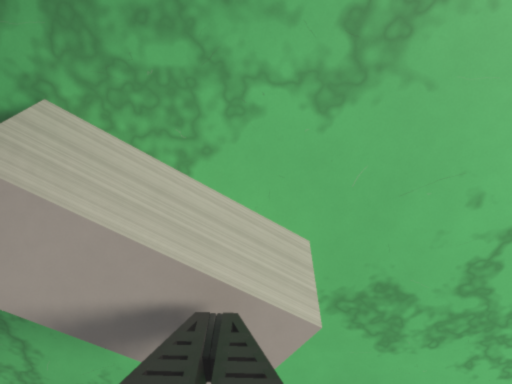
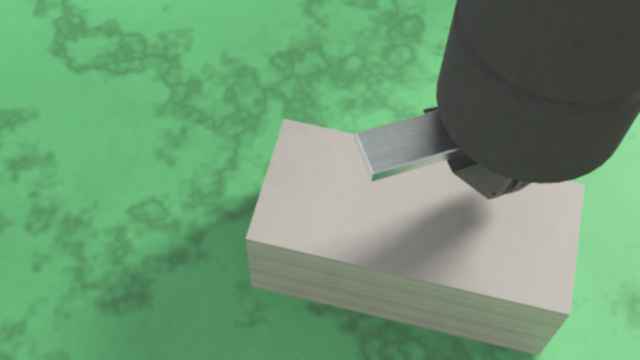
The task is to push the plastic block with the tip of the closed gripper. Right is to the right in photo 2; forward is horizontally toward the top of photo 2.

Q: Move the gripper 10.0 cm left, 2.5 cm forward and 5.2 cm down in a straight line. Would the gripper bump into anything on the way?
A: Yes
